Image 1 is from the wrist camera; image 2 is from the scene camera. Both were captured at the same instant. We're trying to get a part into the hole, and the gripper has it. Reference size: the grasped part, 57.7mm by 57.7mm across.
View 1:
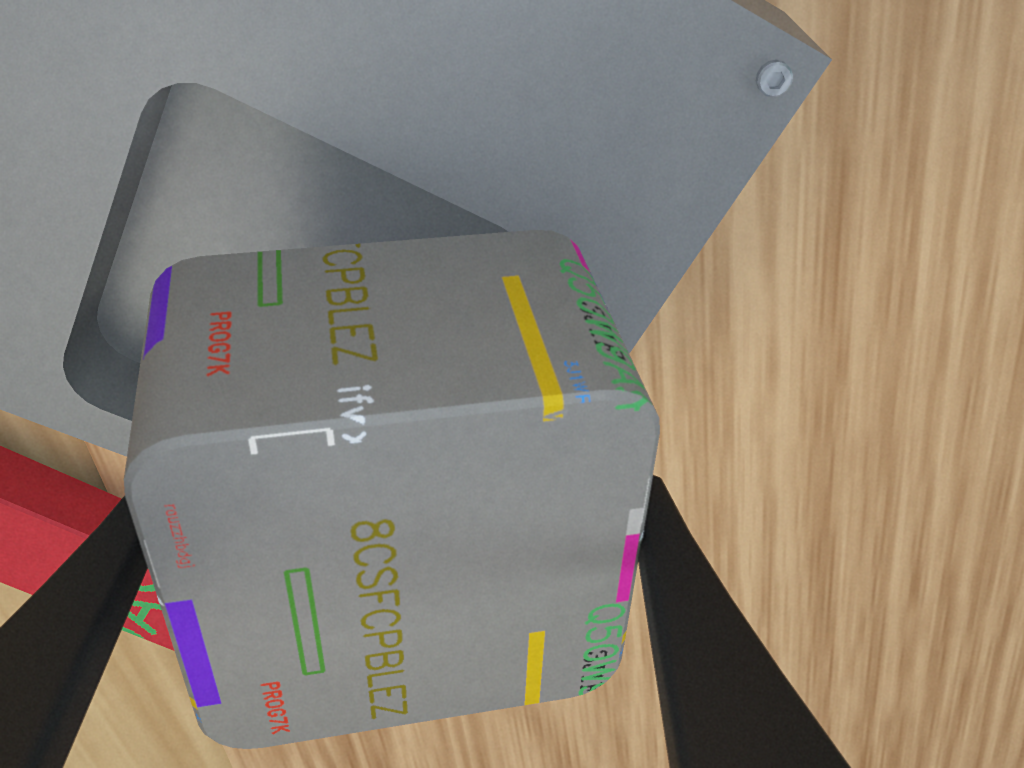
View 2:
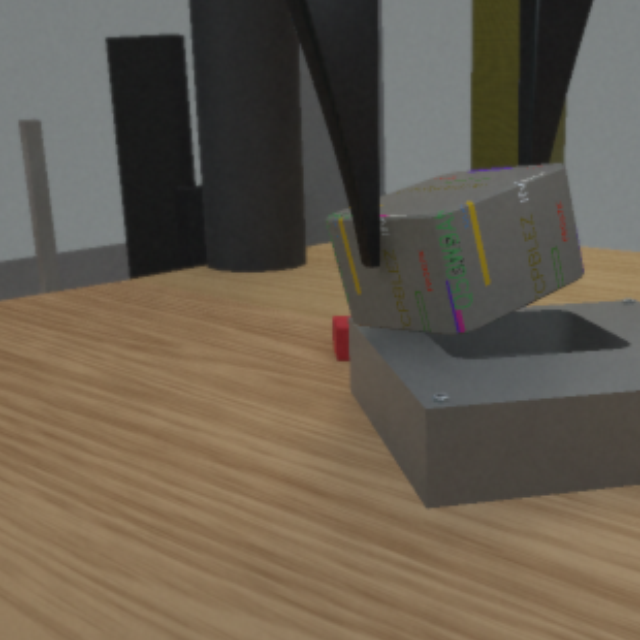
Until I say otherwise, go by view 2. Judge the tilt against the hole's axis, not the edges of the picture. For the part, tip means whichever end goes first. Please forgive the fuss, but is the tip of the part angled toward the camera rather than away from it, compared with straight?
No
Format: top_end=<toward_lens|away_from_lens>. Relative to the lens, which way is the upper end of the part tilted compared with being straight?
top_end=toward_lens
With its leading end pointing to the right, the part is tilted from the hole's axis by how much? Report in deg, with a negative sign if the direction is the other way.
+13
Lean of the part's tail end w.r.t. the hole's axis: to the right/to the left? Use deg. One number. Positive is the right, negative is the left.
-13
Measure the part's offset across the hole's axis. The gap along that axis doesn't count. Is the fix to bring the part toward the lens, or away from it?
Away from the lens, 6 mm.
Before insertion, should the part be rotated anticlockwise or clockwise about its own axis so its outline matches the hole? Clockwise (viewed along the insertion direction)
Clockwise
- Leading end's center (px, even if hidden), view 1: (384, 407)
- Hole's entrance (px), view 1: (289, 323)
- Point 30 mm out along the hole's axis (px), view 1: (245, 439)
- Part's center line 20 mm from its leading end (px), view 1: (399, 505)
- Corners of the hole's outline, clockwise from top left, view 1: (157, 61), (548, 249), (387, 519), (52, 390)
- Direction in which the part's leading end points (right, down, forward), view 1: [-0.20, -0.63, 0.75]
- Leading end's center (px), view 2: (467, 299)
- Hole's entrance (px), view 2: (516, 332)
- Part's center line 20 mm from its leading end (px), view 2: (453, 238)
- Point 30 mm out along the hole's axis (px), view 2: (519, 240)
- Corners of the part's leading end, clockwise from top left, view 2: (347, 324), (469, 270), (590, 273), (464, 336)
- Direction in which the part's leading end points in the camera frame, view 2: [0.22, 0.91, 0.35]
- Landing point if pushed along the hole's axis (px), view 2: (467, 335)
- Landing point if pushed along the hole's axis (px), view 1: (392, 365)
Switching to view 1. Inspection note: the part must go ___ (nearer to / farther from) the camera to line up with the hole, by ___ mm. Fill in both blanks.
Nearer to, 2 mm
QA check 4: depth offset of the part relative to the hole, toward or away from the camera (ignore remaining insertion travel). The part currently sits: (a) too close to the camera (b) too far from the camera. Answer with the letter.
b
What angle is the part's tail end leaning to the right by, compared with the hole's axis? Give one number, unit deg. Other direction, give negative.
+13
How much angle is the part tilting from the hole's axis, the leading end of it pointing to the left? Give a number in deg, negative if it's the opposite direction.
+13
